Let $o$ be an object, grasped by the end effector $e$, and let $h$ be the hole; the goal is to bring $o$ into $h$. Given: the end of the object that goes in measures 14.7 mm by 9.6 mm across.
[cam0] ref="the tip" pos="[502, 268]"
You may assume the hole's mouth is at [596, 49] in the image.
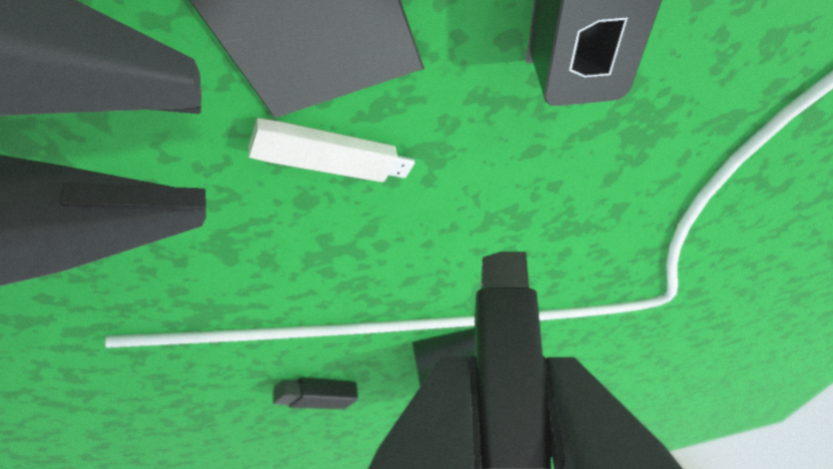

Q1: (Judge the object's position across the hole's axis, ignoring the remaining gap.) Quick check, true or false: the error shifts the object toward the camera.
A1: False
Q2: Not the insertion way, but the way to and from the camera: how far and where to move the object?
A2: 14.5 mm closer to the camera
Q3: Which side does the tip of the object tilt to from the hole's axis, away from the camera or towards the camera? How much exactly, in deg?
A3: 4° away
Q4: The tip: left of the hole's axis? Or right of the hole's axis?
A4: left
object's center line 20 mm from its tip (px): [506, 348]
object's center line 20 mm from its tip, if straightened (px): [518, 348]
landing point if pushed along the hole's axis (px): [474, 135]
